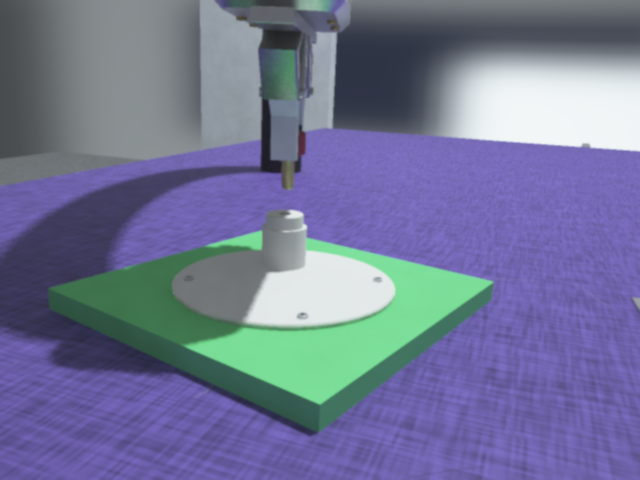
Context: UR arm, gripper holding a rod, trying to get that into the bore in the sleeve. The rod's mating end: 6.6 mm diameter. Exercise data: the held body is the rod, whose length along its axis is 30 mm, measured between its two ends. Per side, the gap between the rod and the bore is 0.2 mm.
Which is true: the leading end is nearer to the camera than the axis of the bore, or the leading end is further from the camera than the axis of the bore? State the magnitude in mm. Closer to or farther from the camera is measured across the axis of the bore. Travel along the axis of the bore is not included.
Unclear from this view: probably between 5.0 mm nearer and 5.0 mm further. I'd look again from closer, or from another side.

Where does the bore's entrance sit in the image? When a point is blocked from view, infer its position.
(284, 213)

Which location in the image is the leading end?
(287, 188)

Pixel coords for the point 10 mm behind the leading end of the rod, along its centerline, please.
(288, 170)

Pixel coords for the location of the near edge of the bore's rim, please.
(284, 215)

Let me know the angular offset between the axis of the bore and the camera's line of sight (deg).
77°

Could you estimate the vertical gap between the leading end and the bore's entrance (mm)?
14.3 mm

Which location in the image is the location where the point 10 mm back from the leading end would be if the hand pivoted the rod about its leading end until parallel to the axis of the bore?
(288, 169)

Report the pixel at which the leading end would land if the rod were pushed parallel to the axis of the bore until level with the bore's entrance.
(286, 215)
